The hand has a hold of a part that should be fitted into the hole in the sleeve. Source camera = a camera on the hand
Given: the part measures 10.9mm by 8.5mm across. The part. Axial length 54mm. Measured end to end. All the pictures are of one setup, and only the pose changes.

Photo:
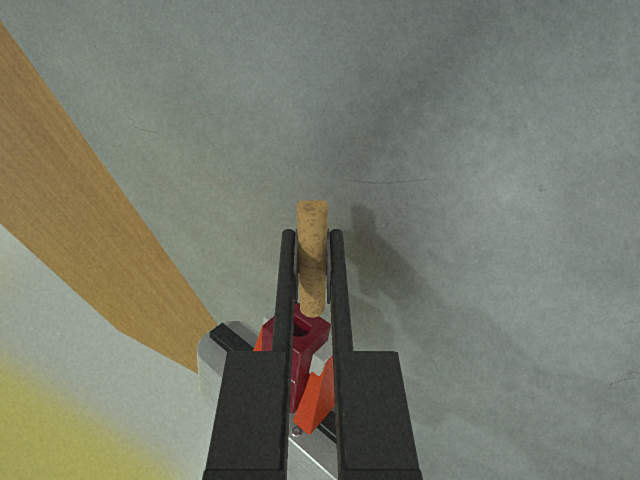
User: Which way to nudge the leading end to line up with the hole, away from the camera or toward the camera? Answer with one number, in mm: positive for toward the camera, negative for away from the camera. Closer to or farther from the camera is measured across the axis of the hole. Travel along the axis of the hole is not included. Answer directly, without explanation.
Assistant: 0.8

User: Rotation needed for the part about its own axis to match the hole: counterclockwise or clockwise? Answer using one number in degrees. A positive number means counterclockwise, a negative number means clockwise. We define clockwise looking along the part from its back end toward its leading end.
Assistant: -38

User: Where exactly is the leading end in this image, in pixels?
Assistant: [312, 307]

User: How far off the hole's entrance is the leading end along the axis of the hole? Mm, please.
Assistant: 11.6 mm

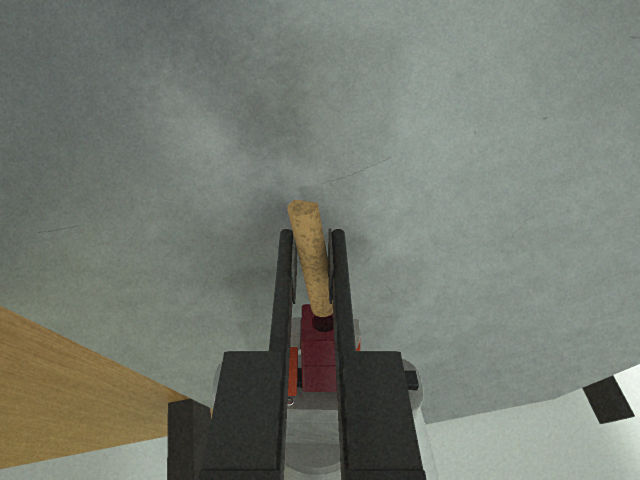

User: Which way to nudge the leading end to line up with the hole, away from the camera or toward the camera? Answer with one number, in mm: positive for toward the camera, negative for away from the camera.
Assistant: -12.6

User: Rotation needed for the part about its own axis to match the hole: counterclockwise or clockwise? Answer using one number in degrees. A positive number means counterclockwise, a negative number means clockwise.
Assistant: 25

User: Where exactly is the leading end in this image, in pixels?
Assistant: [323, 307]

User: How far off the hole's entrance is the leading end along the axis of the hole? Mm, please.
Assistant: 25.3 mm

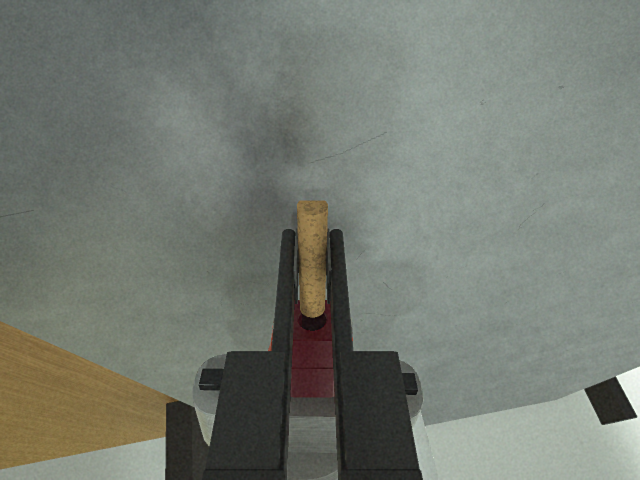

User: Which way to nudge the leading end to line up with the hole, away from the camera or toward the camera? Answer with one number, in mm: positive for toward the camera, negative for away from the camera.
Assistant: 0.0

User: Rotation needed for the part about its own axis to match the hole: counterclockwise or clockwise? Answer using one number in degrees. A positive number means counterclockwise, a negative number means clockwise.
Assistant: 0

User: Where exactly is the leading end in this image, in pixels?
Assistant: [312, 307]

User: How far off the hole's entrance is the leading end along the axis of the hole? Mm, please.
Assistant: 7.7 mm

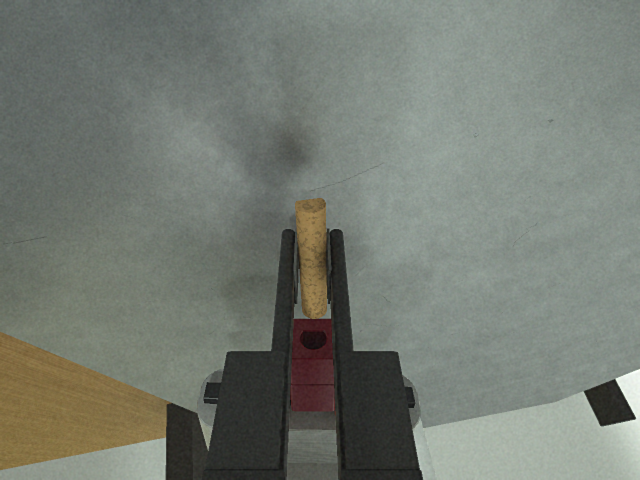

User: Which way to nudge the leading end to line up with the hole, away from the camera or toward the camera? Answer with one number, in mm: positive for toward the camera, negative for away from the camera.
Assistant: -0.2

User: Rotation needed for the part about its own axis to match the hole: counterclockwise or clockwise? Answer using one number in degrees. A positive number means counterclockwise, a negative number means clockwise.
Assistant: -11

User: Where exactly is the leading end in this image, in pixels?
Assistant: [314, 309]

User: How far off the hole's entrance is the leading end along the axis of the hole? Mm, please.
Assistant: 20.4 mm
